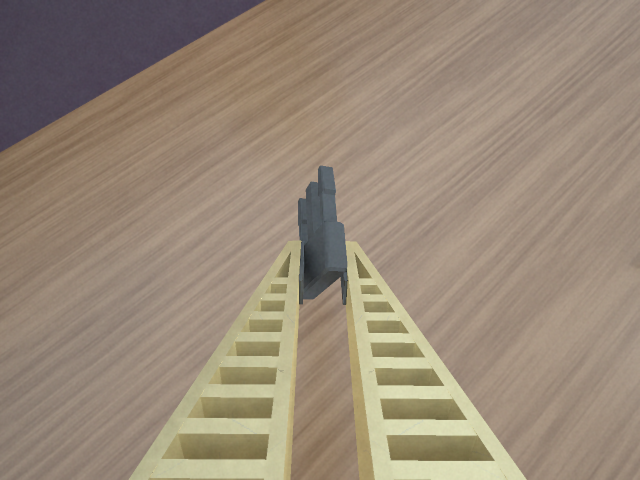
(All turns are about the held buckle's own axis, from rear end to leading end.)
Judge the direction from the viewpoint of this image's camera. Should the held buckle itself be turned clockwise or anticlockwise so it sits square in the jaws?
Anticlockwise
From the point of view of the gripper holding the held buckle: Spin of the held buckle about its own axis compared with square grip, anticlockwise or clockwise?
Clockwise
